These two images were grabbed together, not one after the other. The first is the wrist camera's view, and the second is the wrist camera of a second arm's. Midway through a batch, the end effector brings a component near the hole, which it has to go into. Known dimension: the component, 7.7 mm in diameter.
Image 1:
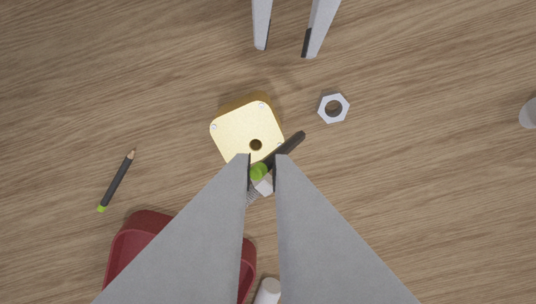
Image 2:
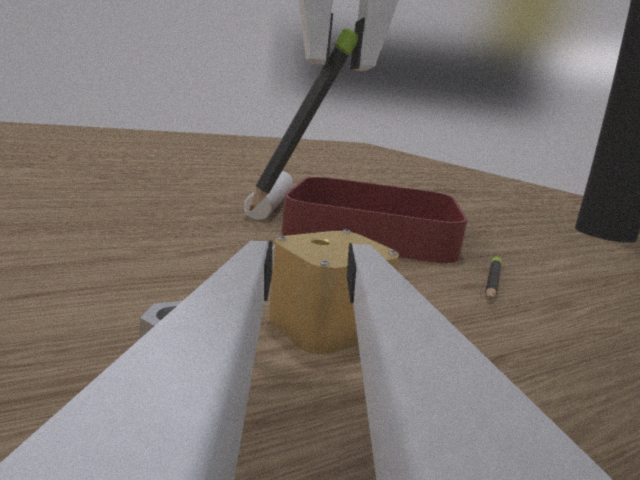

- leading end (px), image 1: (305, 131)
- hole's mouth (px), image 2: (320, 241)
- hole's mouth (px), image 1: (255, 145)
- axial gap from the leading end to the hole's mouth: 19 mm
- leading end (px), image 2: (250, 210)
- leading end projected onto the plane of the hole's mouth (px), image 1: (302, 123)
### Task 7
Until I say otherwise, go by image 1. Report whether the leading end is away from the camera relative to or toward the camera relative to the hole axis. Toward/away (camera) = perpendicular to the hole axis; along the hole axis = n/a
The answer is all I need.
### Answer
toward
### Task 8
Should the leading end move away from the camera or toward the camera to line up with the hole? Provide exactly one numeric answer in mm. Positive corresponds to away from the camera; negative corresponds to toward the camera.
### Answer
13
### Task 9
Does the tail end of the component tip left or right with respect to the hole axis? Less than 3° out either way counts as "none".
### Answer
left
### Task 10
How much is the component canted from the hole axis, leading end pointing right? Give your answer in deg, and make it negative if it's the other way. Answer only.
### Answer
24
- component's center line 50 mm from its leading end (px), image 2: (306, 111)
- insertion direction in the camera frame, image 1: [-0.01, -0.39, 0.92]
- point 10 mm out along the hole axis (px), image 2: (322, 222)
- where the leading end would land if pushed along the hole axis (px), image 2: (247, 250)
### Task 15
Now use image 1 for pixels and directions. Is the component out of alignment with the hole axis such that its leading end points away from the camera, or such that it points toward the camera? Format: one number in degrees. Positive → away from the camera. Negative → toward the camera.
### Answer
7
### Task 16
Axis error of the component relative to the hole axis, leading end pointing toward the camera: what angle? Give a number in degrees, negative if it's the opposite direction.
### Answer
-7
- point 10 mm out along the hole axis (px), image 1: (255, 149)
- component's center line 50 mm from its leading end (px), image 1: (281, 152)
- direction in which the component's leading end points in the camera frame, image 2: [-0.52, 0.83, 0.22]
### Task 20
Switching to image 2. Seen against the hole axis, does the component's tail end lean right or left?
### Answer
right
